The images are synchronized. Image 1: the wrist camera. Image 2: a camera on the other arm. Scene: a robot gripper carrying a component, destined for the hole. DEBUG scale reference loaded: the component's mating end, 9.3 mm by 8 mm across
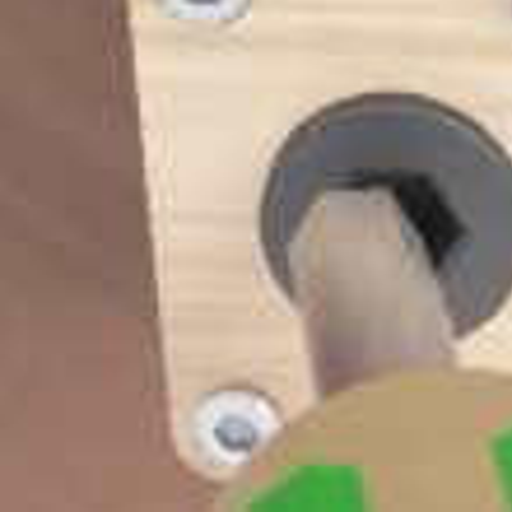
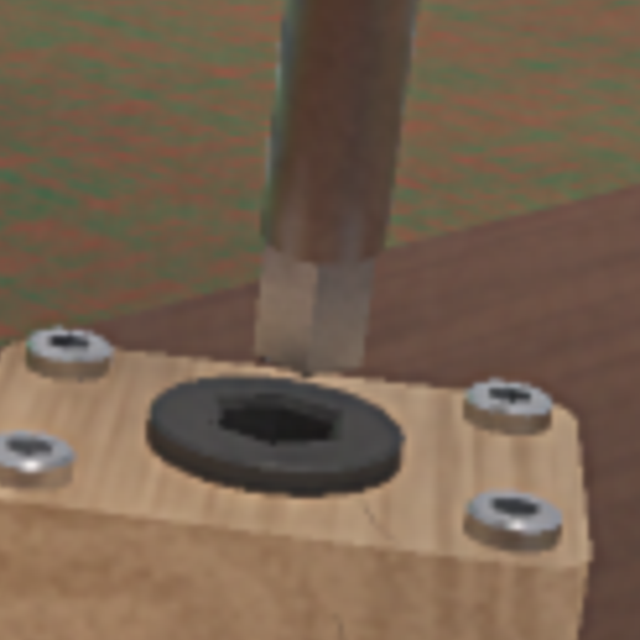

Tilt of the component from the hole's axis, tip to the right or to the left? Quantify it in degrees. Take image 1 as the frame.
left, 12.7°

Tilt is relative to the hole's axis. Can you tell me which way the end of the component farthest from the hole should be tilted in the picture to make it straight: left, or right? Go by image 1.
Left

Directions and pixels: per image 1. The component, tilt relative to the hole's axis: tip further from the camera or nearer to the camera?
further

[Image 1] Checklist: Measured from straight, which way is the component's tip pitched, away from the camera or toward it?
The tip is pitched 3.7° away from the camera.

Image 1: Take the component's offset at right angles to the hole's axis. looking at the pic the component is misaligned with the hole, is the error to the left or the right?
to the left
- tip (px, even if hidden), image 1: (354, 242)
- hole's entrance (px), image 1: (392, 234)
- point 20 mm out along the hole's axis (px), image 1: (358, 374)
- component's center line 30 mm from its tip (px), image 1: (411, 472)
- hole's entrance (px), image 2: (276, 418)
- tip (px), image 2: (308, 349)
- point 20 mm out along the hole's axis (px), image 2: (307, 157)
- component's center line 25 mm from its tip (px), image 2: (346, 45)
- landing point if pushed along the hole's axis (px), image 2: (301, 411)
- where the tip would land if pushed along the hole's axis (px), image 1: (363, 211)

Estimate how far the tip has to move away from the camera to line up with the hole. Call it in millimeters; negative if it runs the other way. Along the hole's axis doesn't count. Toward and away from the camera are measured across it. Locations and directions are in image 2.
-2
